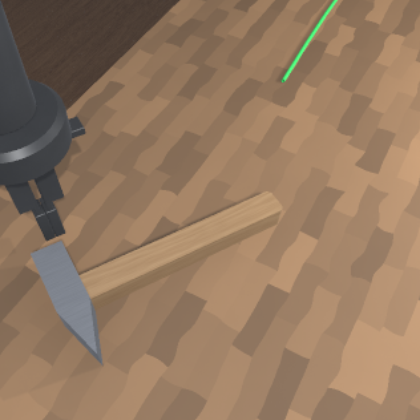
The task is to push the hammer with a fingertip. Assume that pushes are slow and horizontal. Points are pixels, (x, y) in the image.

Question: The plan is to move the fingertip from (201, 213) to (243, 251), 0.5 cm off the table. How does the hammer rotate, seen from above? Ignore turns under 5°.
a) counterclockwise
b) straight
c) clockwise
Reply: c
